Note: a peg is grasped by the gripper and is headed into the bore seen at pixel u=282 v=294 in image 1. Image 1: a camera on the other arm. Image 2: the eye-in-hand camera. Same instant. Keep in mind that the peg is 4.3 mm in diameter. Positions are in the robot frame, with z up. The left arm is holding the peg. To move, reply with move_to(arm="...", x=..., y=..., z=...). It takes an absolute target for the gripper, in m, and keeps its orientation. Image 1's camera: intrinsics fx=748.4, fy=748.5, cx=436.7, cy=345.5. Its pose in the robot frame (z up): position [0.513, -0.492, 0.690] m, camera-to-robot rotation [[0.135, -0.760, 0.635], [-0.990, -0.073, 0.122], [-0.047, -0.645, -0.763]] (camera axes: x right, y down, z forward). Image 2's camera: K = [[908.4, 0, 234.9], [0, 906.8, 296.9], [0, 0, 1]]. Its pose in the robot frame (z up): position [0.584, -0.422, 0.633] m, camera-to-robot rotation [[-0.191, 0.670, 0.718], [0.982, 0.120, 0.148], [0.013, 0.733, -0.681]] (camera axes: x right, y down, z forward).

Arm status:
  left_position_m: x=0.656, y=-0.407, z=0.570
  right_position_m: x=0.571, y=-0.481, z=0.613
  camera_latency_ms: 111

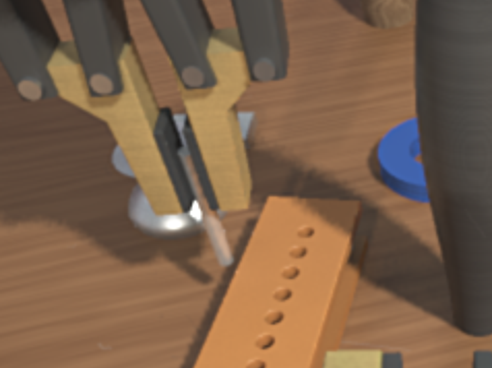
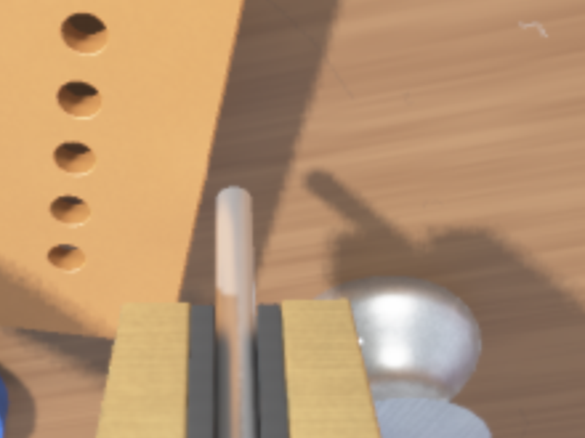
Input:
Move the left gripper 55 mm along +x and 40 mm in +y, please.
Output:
move_to(arm="left", x=0.711, y=-0.367, z=0.570)
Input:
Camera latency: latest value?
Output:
111 ms
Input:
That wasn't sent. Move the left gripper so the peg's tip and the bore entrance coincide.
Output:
move_to(arm="left", x=0.645, y=-0.426, z=0.570)
